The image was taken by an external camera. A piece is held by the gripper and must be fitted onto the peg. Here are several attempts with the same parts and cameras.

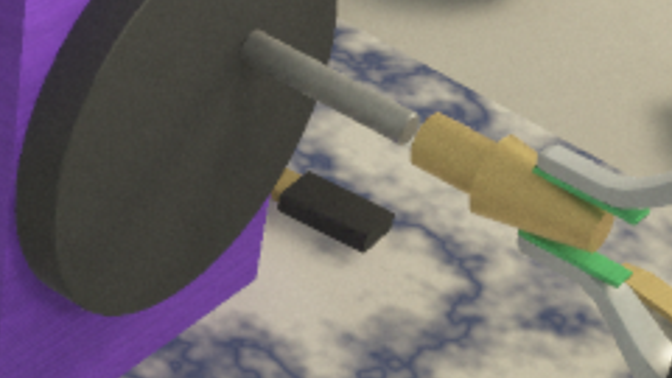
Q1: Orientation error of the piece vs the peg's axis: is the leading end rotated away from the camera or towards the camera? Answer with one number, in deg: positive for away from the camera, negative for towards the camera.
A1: 0.0
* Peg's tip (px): (410, 130)
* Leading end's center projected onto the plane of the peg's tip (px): (410, 130)

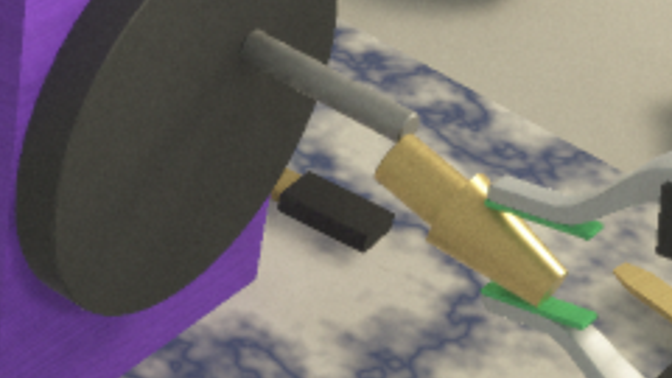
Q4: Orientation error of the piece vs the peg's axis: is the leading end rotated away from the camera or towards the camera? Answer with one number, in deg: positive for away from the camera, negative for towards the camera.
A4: -8.8
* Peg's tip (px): (410, 130)
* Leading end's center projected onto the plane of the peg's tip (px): (386, 152)

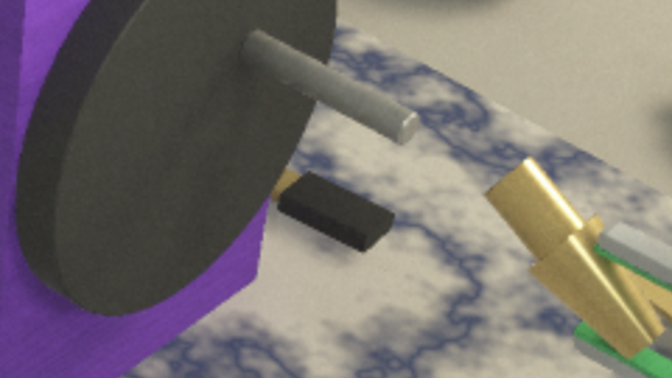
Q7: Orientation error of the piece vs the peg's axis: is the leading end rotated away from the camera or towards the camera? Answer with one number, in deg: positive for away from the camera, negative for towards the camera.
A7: -19.6
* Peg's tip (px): (410, 130)
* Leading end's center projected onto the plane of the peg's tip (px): (392, 114)

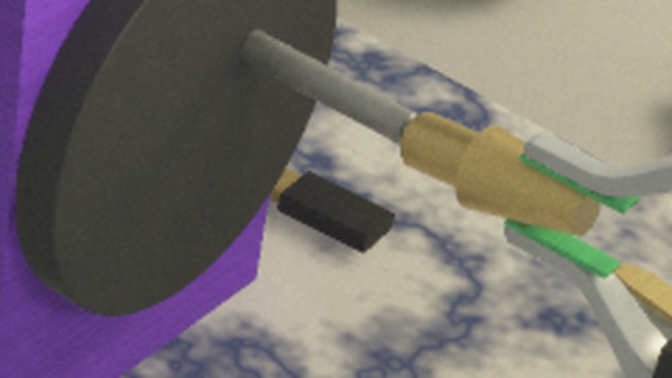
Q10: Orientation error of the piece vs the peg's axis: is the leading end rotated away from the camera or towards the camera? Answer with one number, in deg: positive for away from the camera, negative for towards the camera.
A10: 10.1
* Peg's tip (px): (410, 130)
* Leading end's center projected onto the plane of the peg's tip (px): (406, 132)
